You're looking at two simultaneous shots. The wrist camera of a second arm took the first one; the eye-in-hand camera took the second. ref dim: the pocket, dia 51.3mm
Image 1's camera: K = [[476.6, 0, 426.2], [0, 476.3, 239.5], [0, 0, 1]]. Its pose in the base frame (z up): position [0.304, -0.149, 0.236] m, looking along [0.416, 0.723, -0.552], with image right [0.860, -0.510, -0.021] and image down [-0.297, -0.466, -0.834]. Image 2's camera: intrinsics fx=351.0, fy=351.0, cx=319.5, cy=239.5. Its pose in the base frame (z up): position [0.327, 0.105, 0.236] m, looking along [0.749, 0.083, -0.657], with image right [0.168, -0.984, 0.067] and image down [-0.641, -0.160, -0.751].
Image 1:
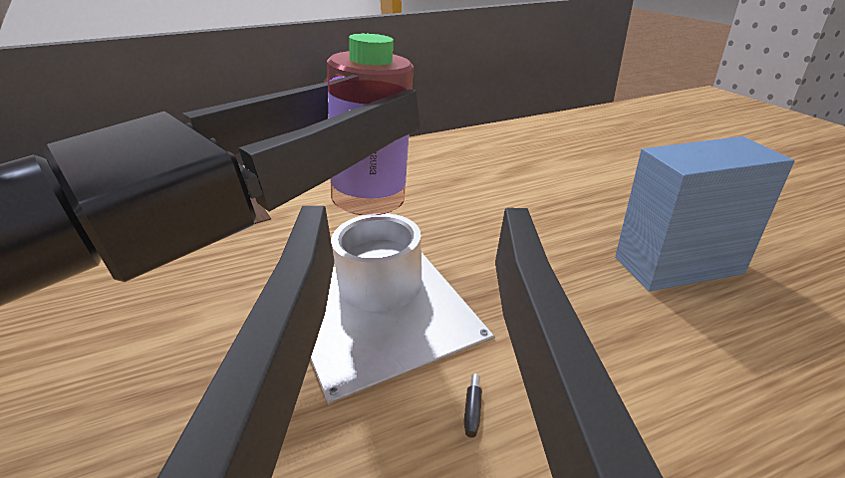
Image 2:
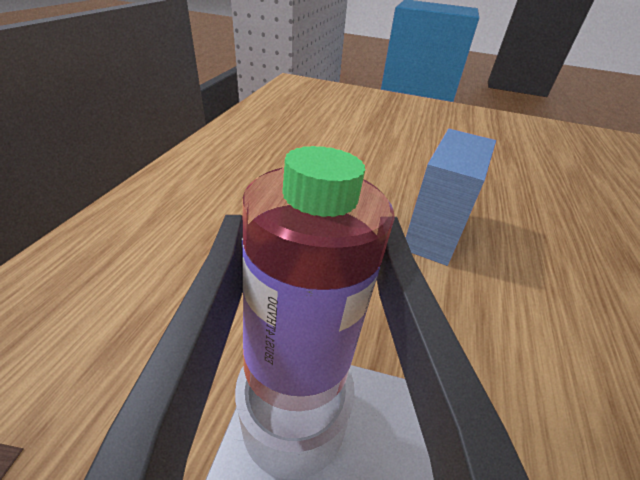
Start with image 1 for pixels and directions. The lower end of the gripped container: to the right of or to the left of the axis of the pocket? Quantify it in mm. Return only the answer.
left, 3 mm
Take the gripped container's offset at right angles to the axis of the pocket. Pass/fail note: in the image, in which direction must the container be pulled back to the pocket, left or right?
Right
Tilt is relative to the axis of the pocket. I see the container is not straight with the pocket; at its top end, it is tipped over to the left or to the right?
It is tipped to the right.
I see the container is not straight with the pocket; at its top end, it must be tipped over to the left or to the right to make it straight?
It must be tipped to the left.
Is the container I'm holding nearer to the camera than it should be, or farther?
It's nearer than it should be.
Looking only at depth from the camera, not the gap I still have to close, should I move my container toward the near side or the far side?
Toward the far side.
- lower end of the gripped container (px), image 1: [368, 198]
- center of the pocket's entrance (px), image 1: [376, 235]
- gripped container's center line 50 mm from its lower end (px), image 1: [369, 128]
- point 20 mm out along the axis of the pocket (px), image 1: [373, 212]
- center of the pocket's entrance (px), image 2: [295, 386]
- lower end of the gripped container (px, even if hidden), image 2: [296, 362]
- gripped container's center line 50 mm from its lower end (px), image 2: [307, 287]
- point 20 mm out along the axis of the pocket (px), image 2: [296, 367]
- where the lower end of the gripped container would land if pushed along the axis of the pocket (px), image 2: [295, 393]
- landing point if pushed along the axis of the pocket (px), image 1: [371, 237]
